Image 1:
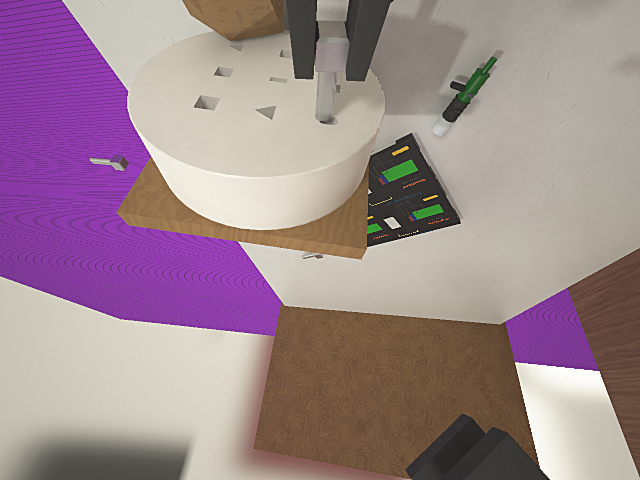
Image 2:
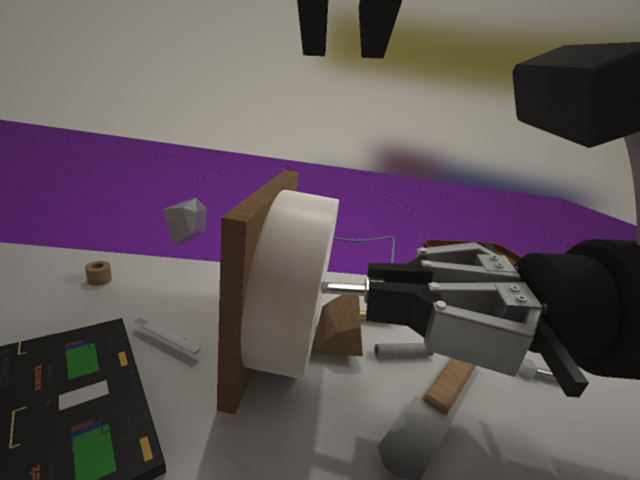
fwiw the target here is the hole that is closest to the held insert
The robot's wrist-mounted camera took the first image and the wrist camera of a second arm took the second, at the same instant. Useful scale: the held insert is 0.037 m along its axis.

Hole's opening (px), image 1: [328, 120]
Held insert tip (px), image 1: [323, 117]
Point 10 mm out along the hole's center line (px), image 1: [331, 99]
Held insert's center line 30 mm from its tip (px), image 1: [330, 50]
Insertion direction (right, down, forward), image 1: [-0.07, 0.50, 0.86]
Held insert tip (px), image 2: [321, 287]
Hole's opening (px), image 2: [320, 287]
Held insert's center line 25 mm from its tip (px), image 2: [364, 290]
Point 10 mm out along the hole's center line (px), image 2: [337, 291]
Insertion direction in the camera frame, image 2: [-0.98, -0.19, 0.05]
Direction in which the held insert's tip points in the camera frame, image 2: [-0.99, -0.05, 0.09]
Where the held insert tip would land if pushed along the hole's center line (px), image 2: [321, 287]
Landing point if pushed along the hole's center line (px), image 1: [323, 118]
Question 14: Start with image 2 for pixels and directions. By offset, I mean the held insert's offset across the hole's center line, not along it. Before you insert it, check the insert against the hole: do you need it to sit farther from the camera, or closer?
Closer
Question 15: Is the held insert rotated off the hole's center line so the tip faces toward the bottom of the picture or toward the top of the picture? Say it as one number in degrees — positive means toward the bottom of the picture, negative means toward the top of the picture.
7.4
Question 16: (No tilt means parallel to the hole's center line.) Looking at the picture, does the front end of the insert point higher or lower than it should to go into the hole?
lower
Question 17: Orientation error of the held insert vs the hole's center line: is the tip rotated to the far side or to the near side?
Far side
